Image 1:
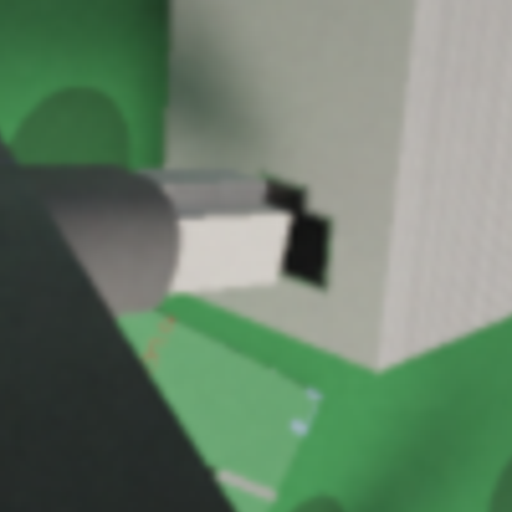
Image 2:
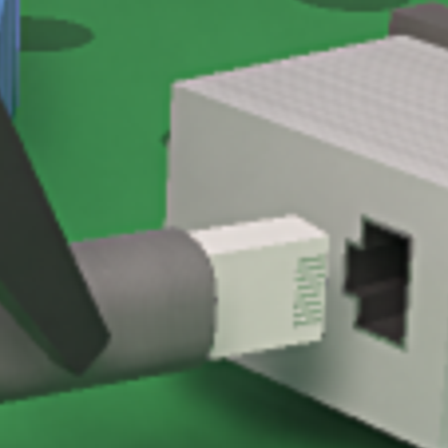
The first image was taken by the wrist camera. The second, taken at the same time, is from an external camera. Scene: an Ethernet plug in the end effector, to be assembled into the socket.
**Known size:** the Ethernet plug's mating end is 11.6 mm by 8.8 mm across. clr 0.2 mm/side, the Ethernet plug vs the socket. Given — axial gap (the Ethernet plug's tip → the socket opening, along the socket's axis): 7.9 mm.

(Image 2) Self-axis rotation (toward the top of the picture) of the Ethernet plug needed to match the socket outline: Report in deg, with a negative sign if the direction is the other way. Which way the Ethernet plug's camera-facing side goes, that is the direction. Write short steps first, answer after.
Across its tip, its midline runs from (306, 328) to (313, 225)
Matched to the socket, that would run from (307, 328) to (313, 224)
So it's rolled about 1° toward the bottom of the picture
Final answer: 1

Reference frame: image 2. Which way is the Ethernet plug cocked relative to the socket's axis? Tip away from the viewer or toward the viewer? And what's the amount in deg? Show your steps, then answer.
If it were straight, the Ethernet plug would be seen about 49° from end-on
It's seen about 58° from end-on
Its back end leans 58 - 49 = 9° away from the viewer, so its tip points toward the viewer
Final answer: Toward, 9°

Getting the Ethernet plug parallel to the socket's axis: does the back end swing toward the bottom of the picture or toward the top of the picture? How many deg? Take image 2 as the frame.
Down, 4°

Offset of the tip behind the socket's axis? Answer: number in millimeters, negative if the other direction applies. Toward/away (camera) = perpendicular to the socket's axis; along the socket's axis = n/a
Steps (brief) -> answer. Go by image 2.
Image 2: tip at (310, 277), socket at (383, 283)
Image 1: tip at (237, 230), socket at (279, 238)
Let g be the gap along the axis, d the offset away from image 2's camera, and s the offset downward in image 2
s ≈ -2.6 mm
In image 2 it looks 7.2 mm out along the axis: 0.74 g + 0.67 d = 7.2
In image 1 it looks -1.9 mm across the axis (down is positive): -1.0 d - 0.05 s = -1.9
Solving: g = 7.9 mm, d = 2.0 mm
Final answer: 2.0

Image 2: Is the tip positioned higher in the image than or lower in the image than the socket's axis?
Higher
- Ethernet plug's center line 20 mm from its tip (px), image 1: (82, 240)
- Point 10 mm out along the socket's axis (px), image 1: (209, 260)
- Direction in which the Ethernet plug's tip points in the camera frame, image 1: [0.79, -0.05, 0.61]
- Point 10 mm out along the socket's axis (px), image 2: (314, 301)
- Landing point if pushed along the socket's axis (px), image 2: (365, 263)
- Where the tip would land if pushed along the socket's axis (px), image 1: (292, 213)

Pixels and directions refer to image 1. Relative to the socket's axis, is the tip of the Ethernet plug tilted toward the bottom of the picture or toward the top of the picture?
Down

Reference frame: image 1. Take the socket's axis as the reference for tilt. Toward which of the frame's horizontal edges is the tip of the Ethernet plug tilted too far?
Toward the bottom edge

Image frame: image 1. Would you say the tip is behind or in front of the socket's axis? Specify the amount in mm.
In front, 2.7 mm

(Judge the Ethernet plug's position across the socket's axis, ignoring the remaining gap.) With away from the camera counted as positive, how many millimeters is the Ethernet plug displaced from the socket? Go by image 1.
-2.7 mm
